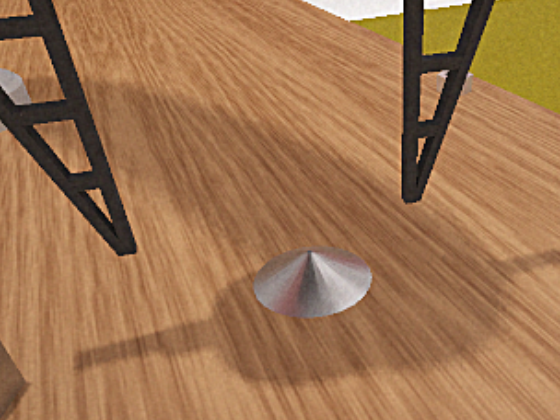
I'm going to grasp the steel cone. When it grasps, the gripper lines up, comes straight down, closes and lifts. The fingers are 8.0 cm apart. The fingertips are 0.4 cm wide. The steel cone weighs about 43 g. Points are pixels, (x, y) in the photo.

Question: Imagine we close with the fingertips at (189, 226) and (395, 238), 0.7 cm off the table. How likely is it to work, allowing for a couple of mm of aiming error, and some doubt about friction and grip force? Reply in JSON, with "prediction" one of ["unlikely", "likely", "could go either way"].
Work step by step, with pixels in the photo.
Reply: Way in: clear.
Between the pads: nothing. They close 0.4 cm short of it.
Answer: {"prediction": "unlikely"}
